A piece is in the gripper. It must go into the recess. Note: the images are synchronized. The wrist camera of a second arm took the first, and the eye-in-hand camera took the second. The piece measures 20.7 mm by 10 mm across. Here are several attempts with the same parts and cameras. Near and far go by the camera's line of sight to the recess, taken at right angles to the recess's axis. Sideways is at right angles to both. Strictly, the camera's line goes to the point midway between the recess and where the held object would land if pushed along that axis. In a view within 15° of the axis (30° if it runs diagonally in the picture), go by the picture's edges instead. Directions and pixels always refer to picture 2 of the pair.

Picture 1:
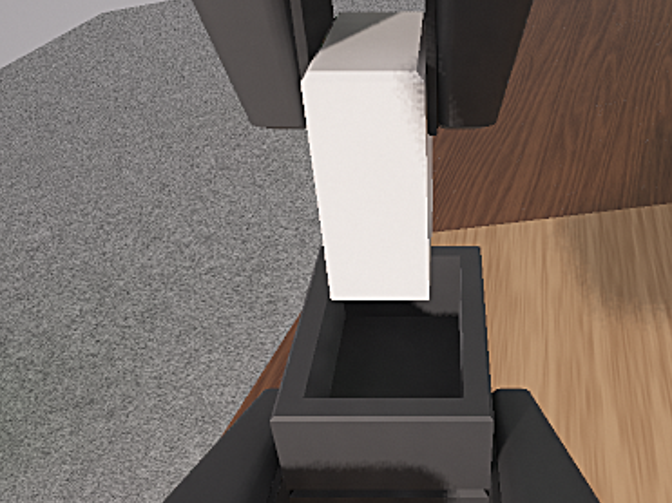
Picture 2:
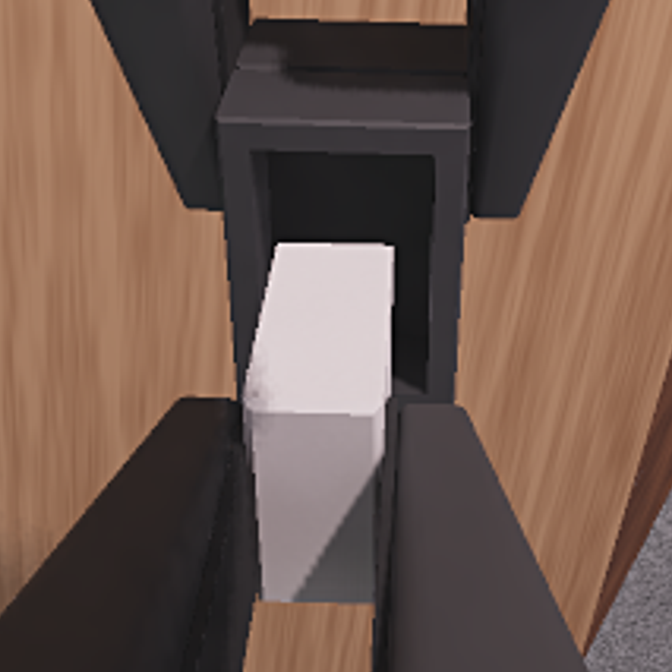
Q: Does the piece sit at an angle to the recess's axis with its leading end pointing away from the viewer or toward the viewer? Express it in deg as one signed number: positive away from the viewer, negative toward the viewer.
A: 0.0
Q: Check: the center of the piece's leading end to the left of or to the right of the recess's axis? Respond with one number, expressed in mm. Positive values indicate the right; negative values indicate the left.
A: 0.0
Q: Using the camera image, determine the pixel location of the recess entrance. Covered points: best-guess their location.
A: (344, 280)
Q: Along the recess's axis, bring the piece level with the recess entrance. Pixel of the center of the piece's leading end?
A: (344, 280)

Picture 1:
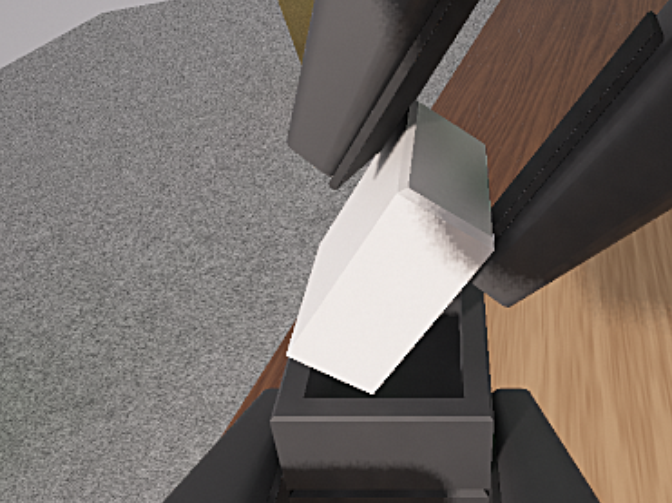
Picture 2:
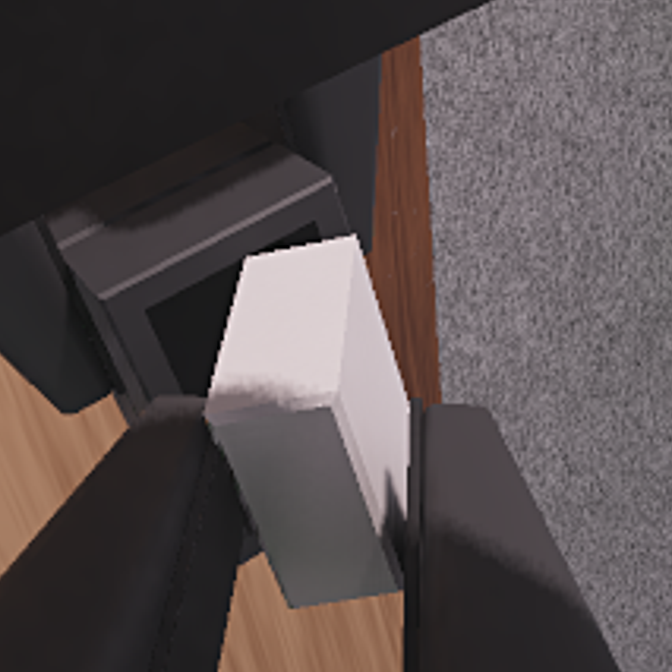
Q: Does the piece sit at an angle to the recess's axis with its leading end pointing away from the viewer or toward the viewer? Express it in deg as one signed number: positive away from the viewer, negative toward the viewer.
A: 15.3
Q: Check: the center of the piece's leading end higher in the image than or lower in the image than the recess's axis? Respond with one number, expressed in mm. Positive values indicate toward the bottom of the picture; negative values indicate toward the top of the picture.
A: -6.7
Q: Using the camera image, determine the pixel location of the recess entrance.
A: (280, 385)
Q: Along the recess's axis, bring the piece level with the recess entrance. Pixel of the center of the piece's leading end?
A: (317, 323)
